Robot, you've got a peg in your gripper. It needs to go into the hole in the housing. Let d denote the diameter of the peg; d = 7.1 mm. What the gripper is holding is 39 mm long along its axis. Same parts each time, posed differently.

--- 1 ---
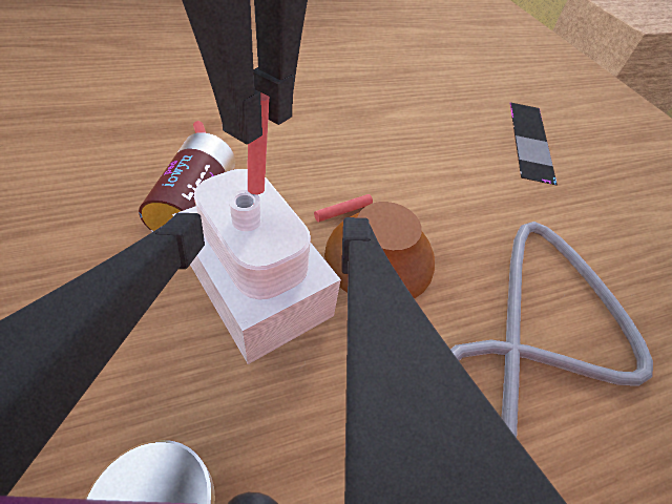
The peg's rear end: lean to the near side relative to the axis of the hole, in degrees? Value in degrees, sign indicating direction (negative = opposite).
-7.5
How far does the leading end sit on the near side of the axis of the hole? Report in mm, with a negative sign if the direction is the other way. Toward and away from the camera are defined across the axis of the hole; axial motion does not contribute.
-5
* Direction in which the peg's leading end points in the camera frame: [-0.16, 0.73, 0.66]

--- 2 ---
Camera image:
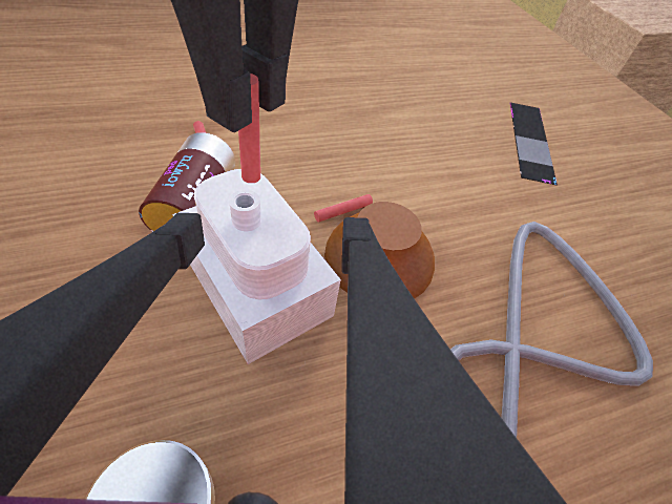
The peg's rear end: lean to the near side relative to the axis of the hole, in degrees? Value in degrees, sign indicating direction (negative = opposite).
1.6
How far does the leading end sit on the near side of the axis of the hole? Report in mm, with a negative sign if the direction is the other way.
2
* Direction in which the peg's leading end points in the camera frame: [-0.13, 0.61, 0.78]

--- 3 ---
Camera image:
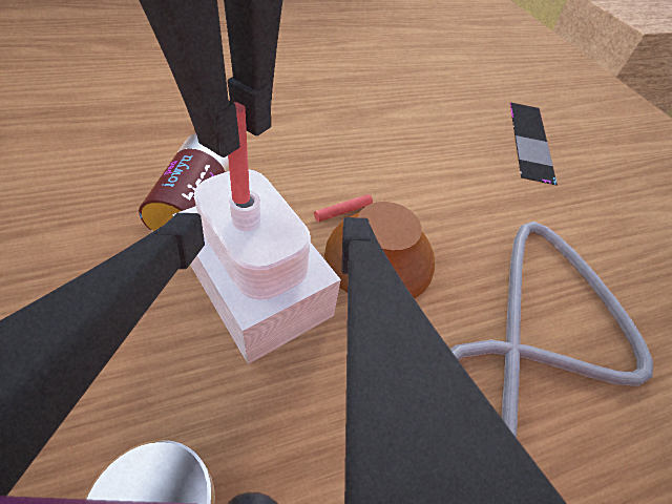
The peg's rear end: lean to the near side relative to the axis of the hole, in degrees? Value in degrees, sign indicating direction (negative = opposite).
-2.7
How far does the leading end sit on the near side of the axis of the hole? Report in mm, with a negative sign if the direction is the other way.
0
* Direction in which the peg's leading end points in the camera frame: [-0.12, 0.67, 0.74]

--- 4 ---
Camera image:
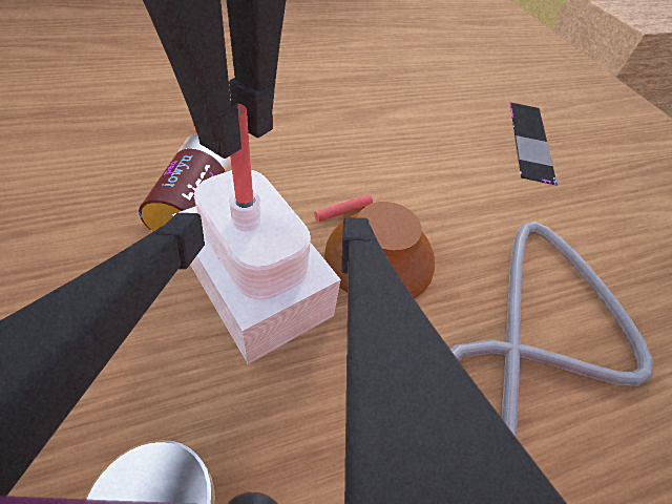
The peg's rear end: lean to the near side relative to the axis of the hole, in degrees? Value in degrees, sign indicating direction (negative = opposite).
0.0
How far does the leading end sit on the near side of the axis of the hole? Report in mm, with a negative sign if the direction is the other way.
0
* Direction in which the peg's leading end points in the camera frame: [-0.10, 0.63, 0.77]

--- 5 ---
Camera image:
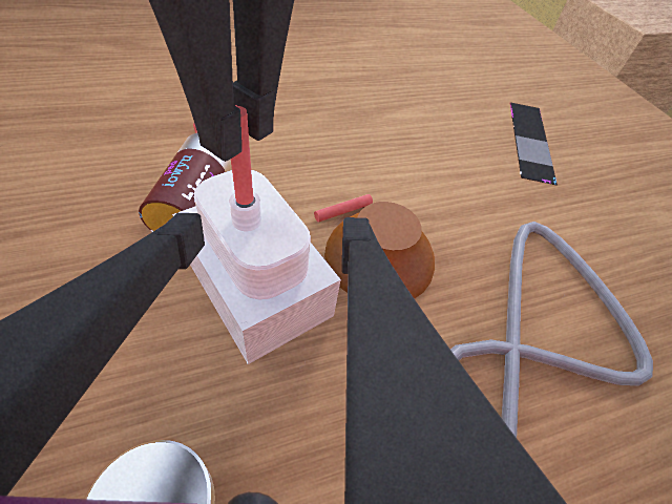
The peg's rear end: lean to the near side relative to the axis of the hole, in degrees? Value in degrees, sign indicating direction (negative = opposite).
0.0
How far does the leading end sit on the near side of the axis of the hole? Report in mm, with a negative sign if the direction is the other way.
0
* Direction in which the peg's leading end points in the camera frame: [-0.10, 0.63, 0.77]

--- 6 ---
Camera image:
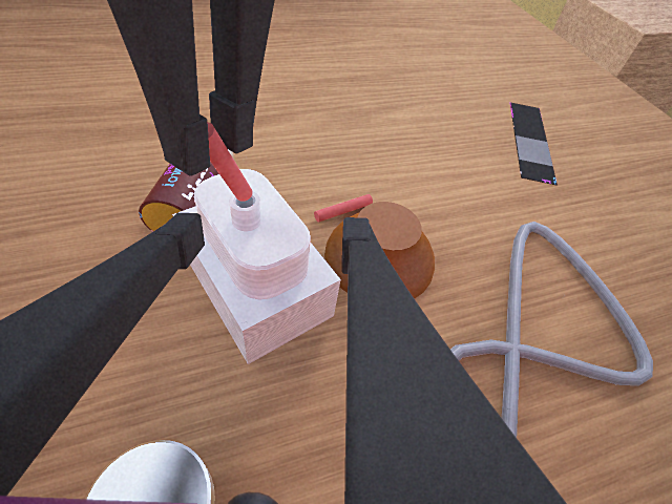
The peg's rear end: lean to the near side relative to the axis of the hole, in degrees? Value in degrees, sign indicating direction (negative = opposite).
15.5
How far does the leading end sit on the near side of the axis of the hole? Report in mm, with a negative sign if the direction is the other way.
0
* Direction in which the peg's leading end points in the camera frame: [0.10, 0.36, 0.93]

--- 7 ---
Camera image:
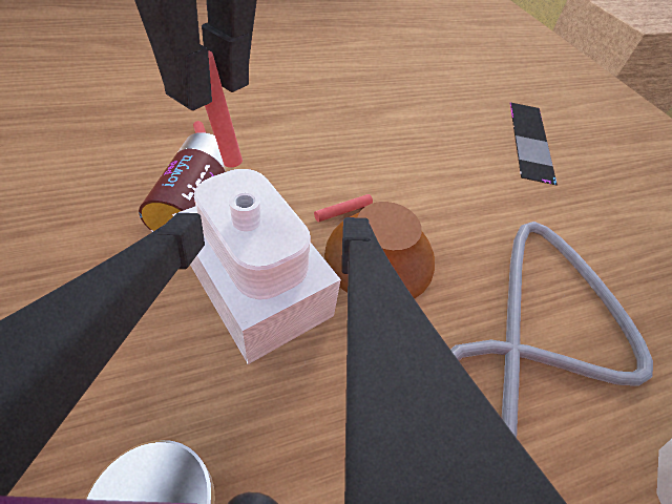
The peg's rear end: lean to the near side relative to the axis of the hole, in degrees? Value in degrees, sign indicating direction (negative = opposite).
-2.9
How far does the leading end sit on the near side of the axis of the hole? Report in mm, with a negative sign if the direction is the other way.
-3
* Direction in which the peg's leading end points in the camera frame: [0.05, 0.65, 0.76]
